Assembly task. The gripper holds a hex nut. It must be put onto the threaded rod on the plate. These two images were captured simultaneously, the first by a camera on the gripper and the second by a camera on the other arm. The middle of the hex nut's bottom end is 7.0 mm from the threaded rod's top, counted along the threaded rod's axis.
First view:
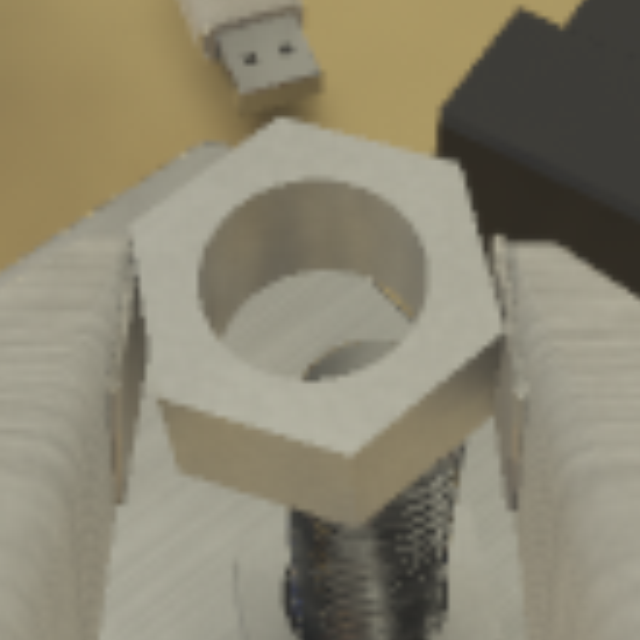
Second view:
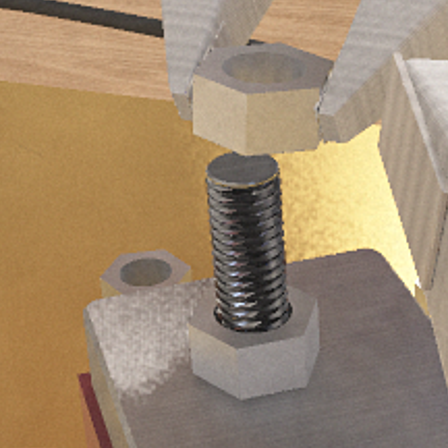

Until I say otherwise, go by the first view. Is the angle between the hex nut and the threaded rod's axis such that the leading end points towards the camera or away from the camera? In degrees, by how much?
4.5° away
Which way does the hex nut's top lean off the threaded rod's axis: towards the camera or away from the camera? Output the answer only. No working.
towards
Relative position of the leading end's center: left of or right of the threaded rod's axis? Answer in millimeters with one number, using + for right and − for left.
-3.6
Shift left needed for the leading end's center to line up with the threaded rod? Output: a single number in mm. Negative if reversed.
-3.6
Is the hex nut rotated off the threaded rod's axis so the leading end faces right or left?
right
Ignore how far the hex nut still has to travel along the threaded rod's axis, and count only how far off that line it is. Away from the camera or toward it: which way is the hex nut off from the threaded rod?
toward
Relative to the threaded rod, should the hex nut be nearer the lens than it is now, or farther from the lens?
Farther
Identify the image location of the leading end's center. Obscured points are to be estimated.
(322, 362)
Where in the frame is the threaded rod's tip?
(378, 412)
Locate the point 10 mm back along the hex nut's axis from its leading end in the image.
(313, 278)
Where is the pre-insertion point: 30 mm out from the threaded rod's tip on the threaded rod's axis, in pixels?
(399, 105)
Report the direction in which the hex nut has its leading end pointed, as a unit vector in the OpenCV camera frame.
[0.06, 0.50, 0.87]
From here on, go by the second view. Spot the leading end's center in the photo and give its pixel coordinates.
(262, 128)
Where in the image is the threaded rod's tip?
(242, 166)
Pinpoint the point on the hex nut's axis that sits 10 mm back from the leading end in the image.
(264, 68)
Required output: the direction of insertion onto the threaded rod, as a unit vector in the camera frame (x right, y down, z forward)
[0.13, 0.90, 0.42]
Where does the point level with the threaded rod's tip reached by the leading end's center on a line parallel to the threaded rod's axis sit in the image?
(265, 168)
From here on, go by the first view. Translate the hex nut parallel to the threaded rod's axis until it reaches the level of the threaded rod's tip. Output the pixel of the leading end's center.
(321, 420)
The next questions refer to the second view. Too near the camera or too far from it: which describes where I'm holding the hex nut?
Too near the camera.
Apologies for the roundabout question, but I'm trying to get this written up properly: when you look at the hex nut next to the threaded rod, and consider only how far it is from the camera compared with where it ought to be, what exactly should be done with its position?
Move it farther from the camera
